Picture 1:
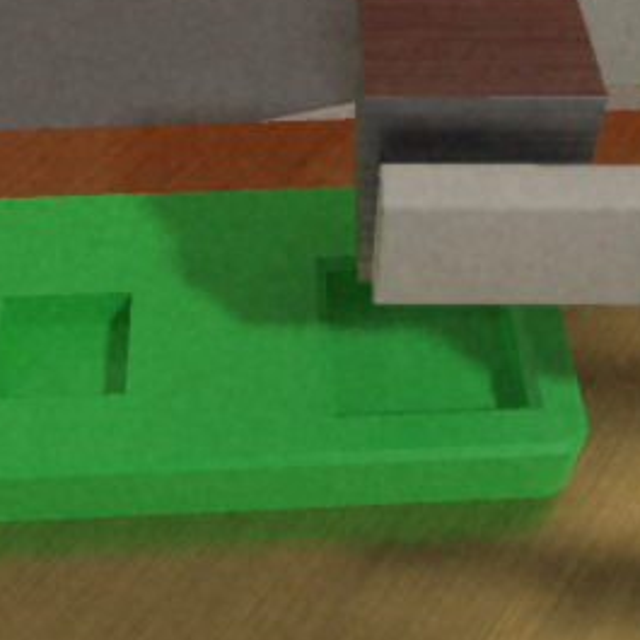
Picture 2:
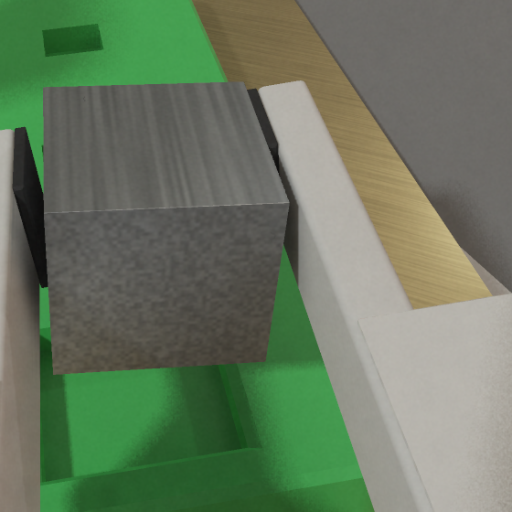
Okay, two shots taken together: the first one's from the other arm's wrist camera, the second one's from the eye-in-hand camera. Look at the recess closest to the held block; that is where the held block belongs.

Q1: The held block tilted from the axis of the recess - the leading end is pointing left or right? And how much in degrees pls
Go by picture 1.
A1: right, 1°
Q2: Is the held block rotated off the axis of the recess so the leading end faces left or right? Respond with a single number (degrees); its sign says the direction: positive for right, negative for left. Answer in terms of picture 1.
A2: 1
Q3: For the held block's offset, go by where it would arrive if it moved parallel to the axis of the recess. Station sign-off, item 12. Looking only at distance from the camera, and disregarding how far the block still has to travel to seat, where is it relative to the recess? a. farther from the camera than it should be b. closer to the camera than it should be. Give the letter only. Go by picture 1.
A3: a
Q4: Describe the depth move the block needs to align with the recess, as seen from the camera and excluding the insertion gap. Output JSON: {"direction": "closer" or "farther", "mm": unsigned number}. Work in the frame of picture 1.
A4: {"direction": "closer", "mm": 4.8}
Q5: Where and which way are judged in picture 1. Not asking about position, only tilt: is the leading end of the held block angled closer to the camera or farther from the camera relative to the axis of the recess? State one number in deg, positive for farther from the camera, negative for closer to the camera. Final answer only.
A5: -5
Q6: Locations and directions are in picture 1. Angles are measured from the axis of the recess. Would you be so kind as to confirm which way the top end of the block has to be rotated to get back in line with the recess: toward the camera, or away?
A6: Toward
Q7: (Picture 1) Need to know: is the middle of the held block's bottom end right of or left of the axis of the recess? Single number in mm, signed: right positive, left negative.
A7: 1.8
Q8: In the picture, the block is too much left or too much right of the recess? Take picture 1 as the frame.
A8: Too much right
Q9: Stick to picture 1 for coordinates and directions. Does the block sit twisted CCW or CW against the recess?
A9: It sits twisted 3° CW.
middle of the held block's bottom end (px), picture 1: (450, 216)
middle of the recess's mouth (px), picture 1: (423, 329)
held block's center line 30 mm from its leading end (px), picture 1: (473, 39)
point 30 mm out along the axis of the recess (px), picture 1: (441, 202)
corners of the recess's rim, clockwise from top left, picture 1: (325, 264), (502, 258), (531, 400), (335, 408)
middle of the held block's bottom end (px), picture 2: (149, 294)
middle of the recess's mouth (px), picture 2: (131, 377)
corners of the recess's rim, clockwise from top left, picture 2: (31, 322), (206, 296), (248, 440), (40, 475)
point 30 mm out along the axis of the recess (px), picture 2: (118, 255)
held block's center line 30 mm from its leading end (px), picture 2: (155, 144)
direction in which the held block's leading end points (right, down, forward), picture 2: [-0.03, 0.81, 0.59]
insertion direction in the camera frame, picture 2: [0.05, 0.80, 0.60]
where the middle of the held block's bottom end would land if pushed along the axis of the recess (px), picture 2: (157, 385)
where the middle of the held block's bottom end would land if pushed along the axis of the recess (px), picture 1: (436, 311)
